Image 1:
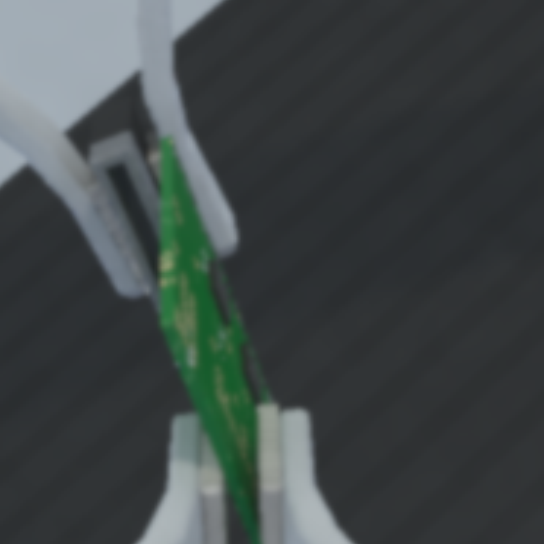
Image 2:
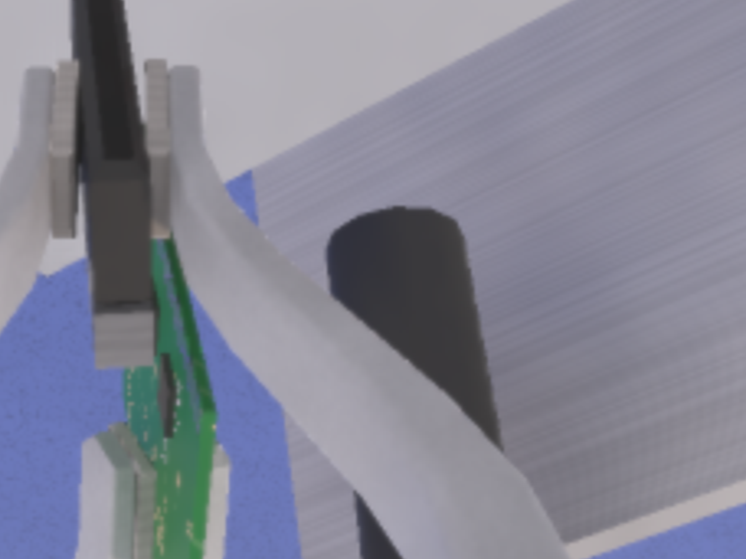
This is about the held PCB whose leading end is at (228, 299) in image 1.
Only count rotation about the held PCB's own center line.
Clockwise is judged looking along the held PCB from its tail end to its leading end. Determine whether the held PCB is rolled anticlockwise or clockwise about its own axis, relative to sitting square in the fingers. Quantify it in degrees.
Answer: Anticlockwise, 15.1°
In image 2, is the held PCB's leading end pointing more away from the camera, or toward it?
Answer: Toward
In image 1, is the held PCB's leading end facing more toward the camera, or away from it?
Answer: Away
